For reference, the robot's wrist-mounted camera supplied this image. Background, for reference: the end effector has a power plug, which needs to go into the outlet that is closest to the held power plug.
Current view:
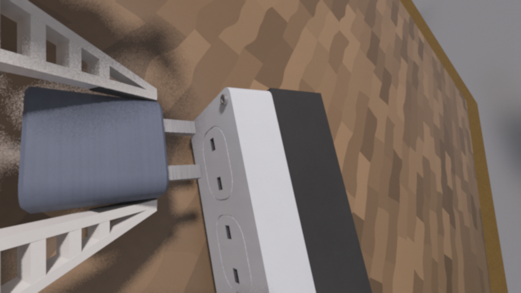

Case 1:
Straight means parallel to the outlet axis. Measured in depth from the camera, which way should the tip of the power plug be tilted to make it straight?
Toward the camera

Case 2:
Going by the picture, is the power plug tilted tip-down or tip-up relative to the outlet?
tip-down

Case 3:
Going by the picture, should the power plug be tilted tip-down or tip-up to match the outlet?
tip-up

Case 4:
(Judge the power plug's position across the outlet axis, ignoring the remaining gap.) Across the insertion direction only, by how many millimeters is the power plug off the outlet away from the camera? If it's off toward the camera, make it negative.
-8.3 mm

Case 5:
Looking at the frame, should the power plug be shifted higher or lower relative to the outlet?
Lower

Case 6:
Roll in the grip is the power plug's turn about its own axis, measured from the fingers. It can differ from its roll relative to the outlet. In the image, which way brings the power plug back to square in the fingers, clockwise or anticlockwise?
clockwise

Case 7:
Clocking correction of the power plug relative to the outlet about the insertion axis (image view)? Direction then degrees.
CW 4 deg

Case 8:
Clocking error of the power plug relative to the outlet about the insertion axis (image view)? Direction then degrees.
CCW 4 deg

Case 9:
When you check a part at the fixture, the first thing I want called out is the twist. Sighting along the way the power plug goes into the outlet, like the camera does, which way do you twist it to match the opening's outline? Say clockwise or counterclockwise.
clockwise
